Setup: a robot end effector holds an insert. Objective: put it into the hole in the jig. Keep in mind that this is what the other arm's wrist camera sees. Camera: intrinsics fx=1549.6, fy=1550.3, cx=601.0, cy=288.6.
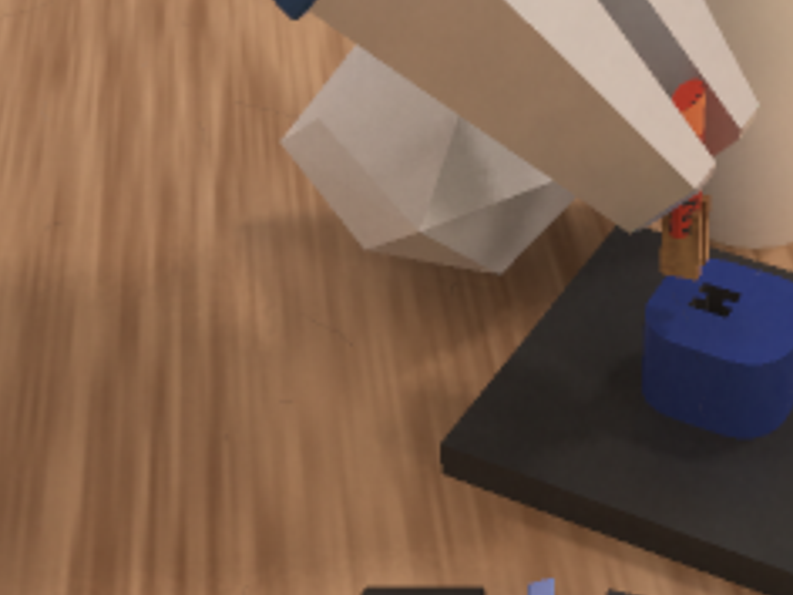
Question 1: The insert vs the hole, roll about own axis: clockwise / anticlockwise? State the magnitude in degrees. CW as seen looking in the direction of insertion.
Can't tell exactly from this view: somewhere between 19 degrees clockwise and 15 degrees anticlockwise. A closer look or another angle would help.
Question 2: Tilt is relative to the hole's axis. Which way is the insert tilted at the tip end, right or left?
Right
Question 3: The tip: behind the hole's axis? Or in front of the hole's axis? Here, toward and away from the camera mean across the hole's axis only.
In front
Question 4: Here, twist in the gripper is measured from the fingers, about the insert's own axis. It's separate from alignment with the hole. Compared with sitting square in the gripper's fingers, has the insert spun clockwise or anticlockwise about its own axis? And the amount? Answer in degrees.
Unclear from this view: probably between 8 degrees clockwise and 27 degrees anticlockwise. A closer look or another angle would help.
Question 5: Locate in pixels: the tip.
[684, 267]
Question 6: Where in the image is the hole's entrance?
[715, 299]
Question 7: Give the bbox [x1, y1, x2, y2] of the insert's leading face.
[662, 253, 707, 281]
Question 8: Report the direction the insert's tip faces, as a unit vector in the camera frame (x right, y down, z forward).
[0.02, 0.79, 0.61]
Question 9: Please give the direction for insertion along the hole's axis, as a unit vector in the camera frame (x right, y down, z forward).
[-0.02, 0.78, 0.63]
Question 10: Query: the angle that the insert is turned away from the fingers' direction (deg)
46 degrees
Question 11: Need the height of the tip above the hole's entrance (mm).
8.0 mm
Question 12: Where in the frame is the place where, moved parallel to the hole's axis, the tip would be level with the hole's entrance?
[681, 309]
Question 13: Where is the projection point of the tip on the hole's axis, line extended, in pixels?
[718, 257]
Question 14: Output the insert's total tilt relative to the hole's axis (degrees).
3 degrees
